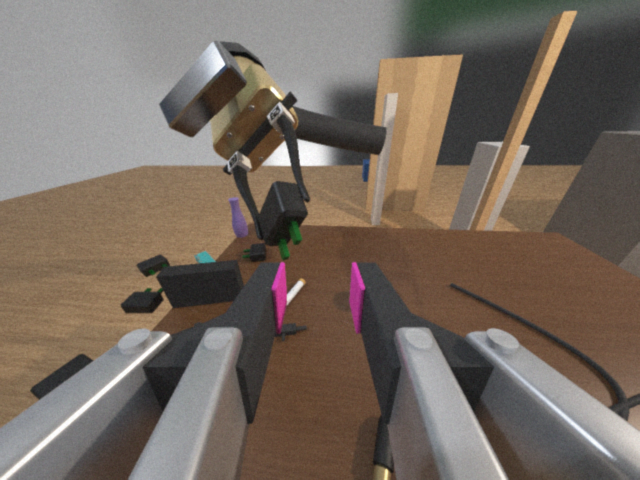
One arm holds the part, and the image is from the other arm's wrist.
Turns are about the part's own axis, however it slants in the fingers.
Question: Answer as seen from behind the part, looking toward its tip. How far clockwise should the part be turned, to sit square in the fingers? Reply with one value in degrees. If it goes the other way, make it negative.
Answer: -26
